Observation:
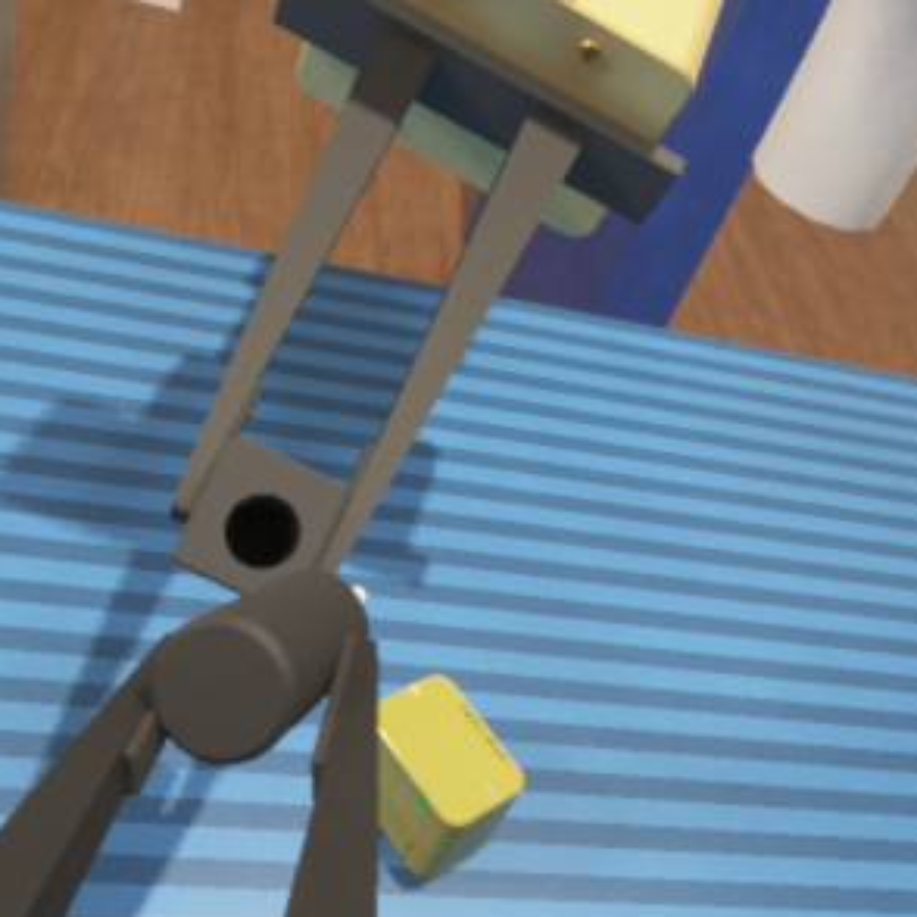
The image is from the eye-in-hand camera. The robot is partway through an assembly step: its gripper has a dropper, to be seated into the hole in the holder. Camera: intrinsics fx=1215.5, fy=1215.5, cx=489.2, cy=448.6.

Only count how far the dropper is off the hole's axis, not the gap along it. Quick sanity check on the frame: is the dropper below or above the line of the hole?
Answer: Below

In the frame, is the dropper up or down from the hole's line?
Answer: It's down from the line in the frame.

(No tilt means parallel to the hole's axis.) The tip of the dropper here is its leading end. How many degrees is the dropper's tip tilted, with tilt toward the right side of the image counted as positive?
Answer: 19°

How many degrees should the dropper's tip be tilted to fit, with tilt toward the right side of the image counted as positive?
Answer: -19°

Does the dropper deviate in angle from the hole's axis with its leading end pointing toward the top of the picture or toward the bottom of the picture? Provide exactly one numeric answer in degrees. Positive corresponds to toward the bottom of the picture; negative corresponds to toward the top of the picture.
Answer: -8

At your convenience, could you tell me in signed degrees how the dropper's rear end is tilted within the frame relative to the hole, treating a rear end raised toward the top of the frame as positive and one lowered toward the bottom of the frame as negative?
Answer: -8°
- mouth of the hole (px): (262, 531)
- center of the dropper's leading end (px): (359, 595)
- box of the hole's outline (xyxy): [224, 493, 300, 569]
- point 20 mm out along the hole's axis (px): (267, 526)

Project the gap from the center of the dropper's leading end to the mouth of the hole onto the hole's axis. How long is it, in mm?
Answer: Can't tell exactly from nearly end-on: roughly 0 to 5 mm. A look from the side would help.
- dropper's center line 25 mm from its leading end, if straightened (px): (379, 598)
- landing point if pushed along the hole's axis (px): (359, 595)
